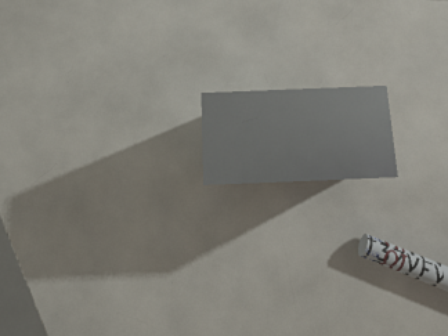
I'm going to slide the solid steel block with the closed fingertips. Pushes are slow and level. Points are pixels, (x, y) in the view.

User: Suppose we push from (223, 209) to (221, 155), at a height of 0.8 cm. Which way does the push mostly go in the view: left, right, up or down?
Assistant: up

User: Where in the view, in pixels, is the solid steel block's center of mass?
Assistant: (287, 139)

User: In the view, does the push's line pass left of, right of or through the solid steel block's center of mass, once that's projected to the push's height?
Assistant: Left of it

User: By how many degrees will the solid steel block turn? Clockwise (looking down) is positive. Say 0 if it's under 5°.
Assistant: 23
